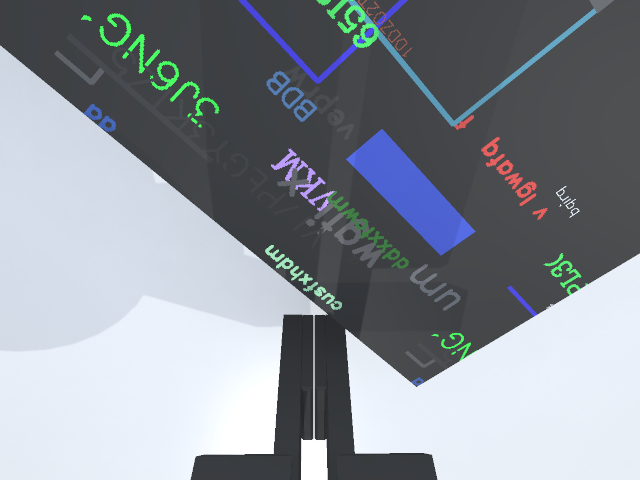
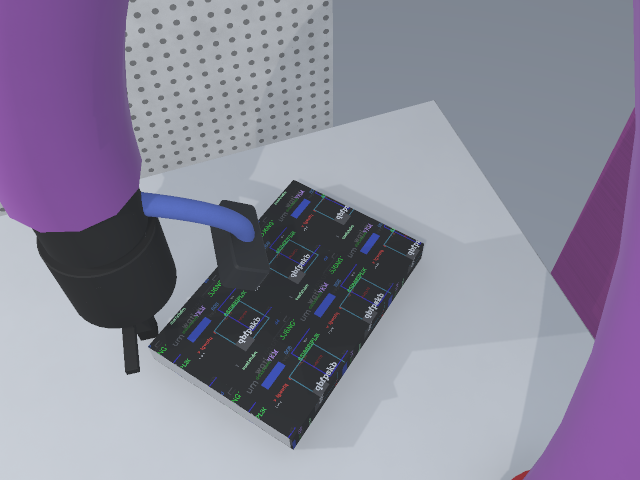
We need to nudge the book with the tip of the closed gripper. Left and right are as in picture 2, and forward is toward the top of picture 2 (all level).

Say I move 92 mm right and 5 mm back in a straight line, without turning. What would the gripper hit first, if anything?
The book
